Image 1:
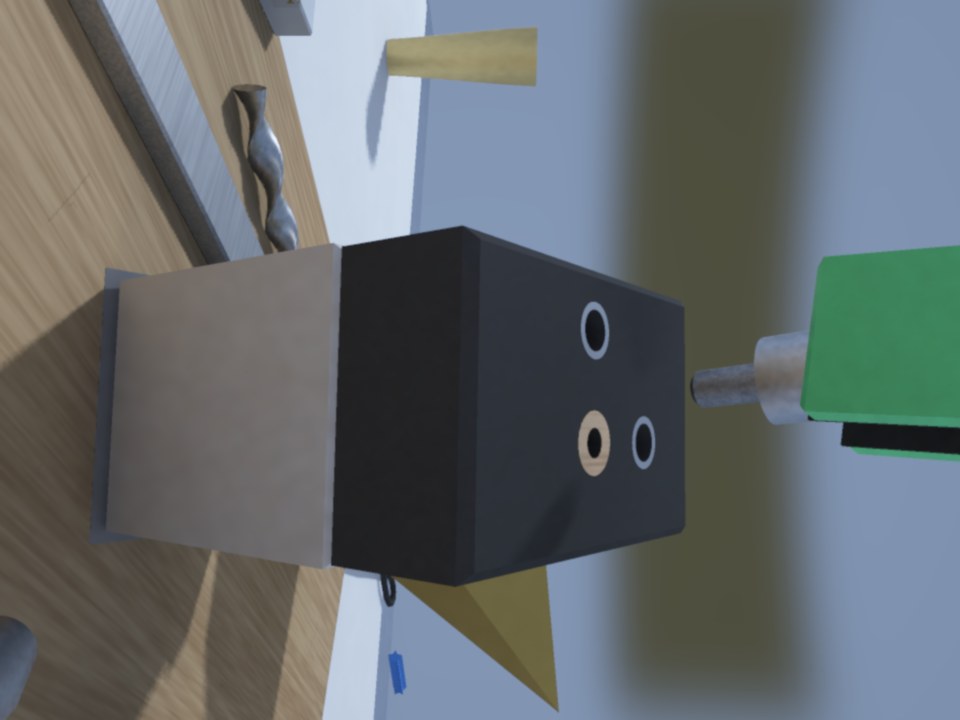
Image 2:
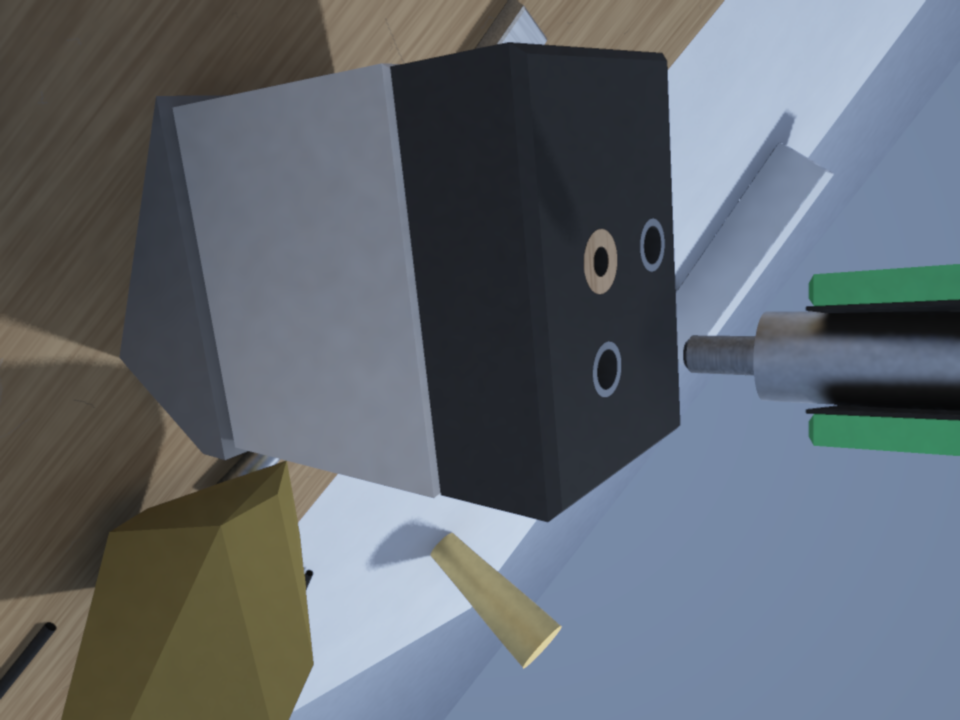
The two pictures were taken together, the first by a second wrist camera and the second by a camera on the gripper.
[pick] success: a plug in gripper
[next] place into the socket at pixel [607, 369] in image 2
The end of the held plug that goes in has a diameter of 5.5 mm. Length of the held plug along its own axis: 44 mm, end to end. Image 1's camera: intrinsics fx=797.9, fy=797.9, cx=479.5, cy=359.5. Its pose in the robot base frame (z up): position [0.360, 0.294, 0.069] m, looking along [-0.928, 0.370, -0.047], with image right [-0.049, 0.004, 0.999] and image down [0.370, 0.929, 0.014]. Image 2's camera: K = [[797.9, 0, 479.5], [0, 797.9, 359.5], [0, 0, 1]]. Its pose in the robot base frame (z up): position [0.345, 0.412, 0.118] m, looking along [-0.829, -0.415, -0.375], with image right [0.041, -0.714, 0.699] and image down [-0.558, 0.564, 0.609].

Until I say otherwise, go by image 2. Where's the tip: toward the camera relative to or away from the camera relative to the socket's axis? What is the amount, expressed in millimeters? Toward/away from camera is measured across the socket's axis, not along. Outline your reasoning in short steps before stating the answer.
Image 2: tip at (687, 353), socket at (607, 369)
Image 1: tip at (695, 390), socket at (643, 442)
Let g be the gap along the axis, d the offset away from image 2's camera, and s the offset downward in image 2
s ≈ -3.3 mm
In image 2 it looks 11.2 mm out along the axis: 0.87 g + 0.49 d + 0.01 s = 11.2
In image 1 it looks -8.0 mm across the axis (down is positive): -0.96 d + 0.28 s = -8.0
Solving: g = 8.8 mm, d = 7.4 mm
So: 7.4 mm away
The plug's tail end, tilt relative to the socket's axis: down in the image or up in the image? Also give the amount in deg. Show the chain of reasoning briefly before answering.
Tip at (687, 353)
30 mm back along its center line: (922, 360)
If it were straight, that would be at (918, 373)
The difference has a component of 13.2 px up in the image
At about 8.09 px/mm, that's 13.2 / 8.09 = 1.6 mm
Its tail end leans asin(1.6 / 30) = 3° that way, so its tip points down in the image
So: 3° up
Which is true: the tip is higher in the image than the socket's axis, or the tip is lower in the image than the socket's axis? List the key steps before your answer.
Tip at (687, 353), socket at (607, 369)
Gap along the axis ≈ 8.8 mm
Pushed straight in, it lands at (633, 349)
Its miss has a component of 22.3 px up in the image
Scale that way ≈ 6.72 px/mm
Offset = 22.3 / 6.72 = 3.3 mm
So: higher
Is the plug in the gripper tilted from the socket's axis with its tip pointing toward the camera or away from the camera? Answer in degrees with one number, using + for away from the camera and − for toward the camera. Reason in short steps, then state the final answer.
Tip at (687, 353)
30 mm back along its center line: (922, 360)
If it were straight, that would be at (918, 373)
The difference has a component of 4.3 px away from the camera
At about 1.56 px/mm, that's 4.3 / 1.56 = 2.8 mm
Its tail end leans asin(2.8 / 30) = 5° that way, so its tip points toward the camera
So: -5
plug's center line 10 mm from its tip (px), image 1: (763, 381)
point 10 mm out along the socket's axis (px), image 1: (706, 444)
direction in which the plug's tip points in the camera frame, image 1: [-0.78, 0.14, 0.60]
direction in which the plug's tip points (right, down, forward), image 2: [-0.84, -0.03, 0.55]
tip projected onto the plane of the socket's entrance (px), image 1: (640, 390)
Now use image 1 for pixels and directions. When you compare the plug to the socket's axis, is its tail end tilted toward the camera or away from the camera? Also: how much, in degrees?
1° toward
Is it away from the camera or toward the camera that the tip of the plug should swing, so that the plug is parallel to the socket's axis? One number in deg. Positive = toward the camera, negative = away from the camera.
1
